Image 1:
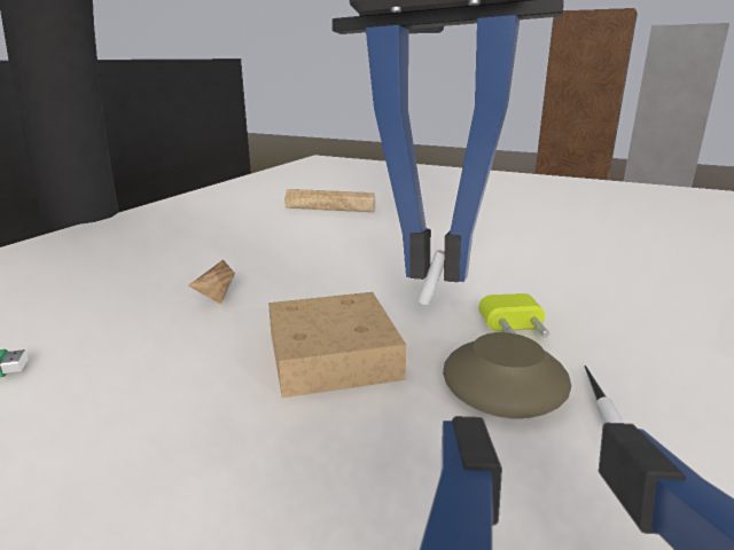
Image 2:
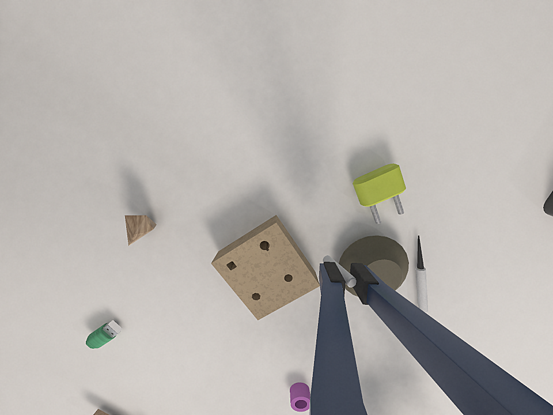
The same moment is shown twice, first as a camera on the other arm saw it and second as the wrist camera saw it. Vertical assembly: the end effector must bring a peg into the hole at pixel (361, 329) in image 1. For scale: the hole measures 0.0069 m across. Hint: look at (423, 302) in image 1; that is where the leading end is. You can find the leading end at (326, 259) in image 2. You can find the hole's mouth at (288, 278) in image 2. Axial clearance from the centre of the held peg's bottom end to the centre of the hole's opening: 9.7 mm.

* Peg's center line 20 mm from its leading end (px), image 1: (435, 269)
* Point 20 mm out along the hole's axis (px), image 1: (361, 294)
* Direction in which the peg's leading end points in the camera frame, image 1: [-0.27, 0.86, 0.44]
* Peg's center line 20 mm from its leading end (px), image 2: (342, 273)
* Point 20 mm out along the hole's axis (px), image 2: (289, 294)
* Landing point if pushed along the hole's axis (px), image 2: (323, 252)
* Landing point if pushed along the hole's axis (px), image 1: (422, 318)

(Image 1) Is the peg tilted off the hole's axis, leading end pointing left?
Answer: Yes

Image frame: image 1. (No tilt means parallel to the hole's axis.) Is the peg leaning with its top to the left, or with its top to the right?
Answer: Top to the right

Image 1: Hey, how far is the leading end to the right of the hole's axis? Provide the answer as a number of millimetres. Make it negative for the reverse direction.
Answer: 32.2

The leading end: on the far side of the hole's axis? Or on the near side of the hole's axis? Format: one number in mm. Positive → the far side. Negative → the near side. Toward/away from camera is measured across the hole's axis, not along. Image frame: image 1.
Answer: 13.8

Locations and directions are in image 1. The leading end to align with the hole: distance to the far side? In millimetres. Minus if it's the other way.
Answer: -13.8

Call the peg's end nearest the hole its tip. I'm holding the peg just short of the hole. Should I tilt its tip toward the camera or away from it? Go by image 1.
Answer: Toward the camera.

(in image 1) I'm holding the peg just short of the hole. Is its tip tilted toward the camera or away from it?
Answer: Away from the camera.

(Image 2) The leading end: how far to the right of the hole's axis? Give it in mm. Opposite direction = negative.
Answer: 31.9

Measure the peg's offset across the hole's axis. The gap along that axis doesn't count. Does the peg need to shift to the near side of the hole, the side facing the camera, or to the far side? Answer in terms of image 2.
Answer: far

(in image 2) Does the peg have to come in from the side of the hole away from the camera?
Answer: No
